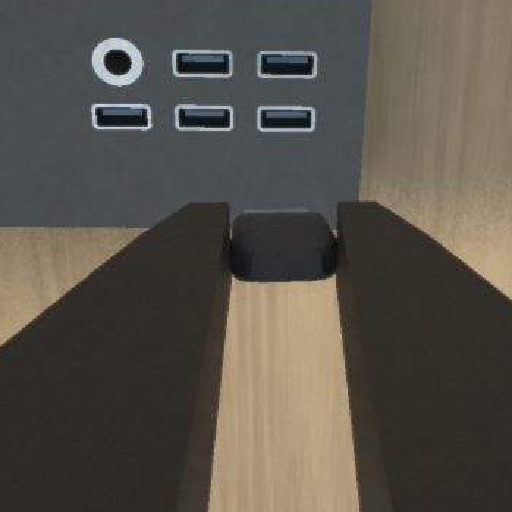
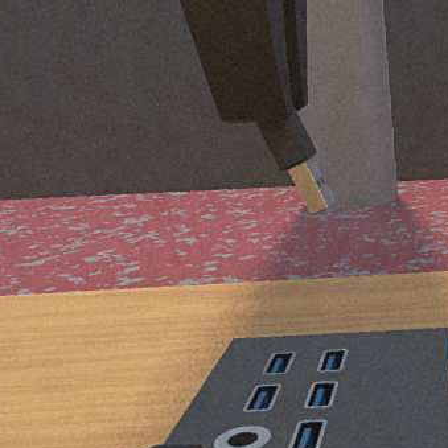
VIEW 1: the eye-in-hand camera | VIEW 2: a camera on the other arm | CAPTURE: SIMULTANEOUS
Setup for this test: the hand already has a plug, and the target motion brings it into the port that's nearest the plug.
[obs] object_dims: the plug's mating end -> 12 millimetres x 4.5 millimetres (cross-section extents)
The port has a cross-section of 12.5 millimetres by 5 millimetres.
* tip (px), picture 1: (276, 220)
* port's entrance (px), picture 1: (286, 119)
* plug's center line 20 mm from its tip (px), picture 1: (281, 244)
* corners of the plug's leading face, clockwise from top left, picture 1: (244, 209), (308, 208), (308, 231), (244, 233)
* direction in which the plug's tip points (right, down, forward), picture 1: [-0.07, 0.00, 1.00]
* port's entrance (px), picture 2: (332, 360)
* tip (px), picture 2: (323, 207)
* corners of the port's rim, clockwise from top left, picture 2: (326, 351), (345, 350), (339, 369), (319, 370)
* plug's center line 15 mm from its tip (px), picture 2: (294, 150)
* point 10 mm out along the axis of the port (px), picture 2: (328, 325)
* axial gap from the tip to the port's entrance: 41.4 mm
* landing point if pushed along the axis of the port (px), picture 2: (341, 362)
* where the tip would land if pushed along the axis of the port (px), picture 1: (277, 128)
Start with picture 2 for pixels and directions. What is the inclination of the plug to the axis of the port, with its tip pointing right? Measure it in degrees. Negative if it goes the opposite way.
21
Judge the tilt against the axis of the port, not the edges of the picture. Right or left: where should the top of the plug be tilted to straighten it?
right
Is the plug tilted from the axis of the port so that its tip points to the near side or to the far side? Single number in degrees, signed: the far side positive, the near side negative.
-7
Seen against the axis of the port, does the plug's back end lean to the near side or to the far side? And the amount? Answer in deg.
7° to the far side
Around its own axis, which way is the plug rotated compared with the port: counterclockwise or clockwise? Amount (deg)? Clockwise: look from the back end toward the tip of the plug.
1° counterclockwise
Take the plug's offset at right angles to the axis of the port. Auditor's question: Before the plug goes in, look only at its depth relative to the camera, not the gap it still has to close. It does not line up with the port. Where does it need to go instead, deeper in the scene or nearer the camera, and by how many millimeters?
Deeper in the scene, 2.4 mm
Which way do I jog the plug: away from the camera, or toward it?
away
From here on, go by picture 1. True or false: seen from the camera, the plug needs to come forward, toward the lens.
True
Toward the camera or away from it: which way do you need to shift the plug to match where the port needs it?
Toward
